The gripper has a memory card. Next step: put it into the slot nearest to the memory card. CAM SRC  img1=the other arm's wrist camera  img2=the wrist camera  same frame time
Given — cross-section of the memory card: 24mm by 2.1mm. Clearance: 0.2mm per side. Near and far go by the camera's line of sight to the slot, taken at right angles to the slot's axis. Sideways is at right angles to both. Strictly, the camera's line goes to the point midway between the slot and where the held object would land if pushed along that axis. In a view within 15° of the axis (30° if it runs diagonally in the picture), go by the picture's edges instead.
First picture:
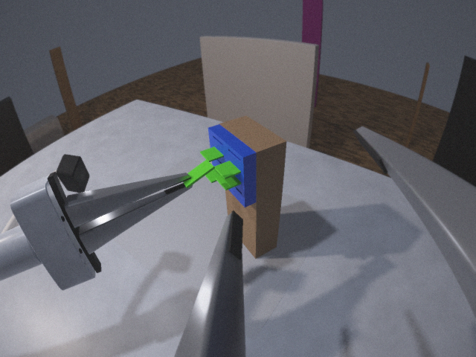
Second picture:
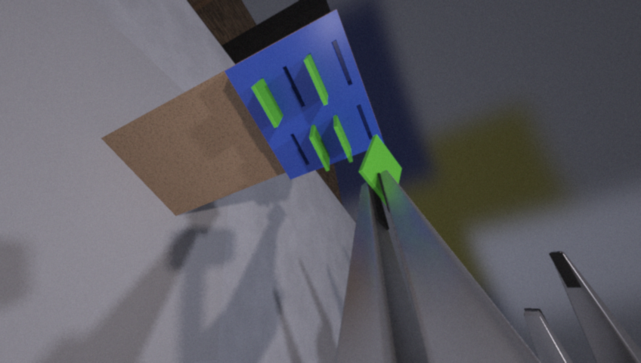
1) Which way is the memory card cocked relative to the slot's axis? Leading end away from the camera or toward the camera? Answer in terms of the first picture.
Toward

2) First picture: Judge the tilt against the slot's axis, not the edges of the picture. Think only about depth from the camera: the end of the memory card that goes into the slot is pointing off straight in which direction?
Toward the camera
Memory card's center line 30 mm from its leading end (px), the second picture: (377, 187)
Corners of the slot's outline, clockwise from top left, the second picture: (356, 106), (360, 104), (373, 139), (369, 140)
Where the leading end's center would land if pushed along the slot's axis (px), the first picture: (238, 153)

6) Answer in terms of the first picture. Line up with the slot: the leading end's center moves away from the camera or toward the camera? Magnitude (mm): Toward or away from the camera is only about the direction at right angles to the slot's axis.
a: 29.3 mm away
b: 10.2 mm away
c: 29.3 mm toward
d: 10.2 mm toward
b

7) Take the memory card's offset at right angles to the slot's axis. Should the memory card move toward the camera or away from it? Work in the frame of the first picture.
away
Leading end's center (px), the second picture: (387, 152)

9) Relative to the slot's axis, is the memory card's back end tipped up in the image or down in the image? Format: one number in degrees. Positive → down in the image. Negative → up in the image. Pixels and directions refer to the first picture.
+15

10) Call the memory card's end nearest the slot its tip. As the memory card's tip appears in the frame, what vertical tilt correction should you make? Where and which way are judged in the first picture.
Tip tilted down
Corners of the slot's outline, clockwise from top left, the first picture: (228, 149), (240, 159), (240, 161), (228, 150)
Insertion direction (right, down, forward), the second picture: [0.04, -0.53, 0.84]
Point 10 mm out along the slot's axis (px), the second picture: (366, 129)
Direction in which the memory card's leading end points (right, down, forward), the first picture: [0.79, -0.59, 0.15]
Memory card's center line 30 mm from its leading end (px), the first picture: (185, 182)
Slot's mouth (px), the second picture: (365, 123)
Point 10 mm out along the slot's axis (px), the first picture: (225, 158)
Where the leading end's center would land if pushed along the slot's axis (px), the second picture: (378, 130)
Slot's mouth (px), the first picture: (234, 155)

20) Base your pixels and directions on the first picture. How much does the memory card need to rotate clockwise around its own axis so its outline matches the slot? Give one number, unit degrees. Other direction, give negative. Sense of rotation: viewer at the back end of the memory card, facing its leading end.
+16

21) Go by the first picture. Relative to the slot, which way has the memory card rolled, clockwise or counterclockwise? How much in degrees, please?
Counterclockwise, 16°
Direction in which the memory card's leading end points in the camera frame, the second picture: [0.34, -0.61, 0.71]
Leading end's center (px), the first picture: (210, 163)
